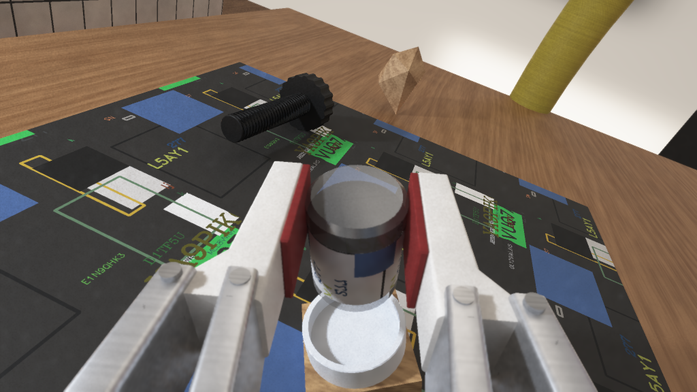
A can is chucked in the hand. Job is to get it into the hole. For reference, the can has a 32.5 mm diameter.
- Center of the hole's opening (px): (353, 321)
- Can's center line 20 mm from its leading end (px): (355, 243)
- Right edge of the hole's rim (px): (398, 315)
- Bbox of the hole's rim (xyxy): [308, 285, 399, 365]
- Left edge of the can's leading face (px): (318, 279)
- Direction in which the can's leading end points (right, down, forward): [0.00, 0.73, 0.69]
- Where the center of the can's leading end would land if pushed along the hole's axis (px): (359, 317)

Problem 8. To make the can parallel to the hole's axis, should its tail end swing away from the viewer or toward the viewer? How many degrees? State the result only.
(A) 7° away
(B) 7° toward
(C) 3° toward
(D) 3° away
A

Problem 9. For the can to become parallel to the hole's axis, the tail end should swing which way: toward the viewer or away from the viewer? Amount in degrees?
7° away

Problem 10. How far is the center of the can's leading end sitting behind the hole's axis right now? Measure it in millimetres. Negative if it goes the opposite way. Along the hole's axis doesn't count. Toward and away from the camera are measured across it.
1.4

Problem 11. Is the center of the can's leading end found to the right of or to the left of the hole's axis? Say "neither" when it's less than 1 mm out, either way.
Right

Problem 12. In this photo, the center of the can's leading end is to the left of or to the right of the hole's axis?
Right

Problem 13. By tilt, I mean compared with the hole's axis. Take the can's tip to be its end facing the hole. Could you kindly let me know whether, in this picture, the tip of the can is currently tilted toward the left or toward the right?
The tip is tilted toward the left.

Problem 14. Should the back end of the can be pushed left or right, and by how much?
Left, 4°

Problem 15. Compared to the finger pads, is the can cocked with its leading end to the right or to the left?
Right
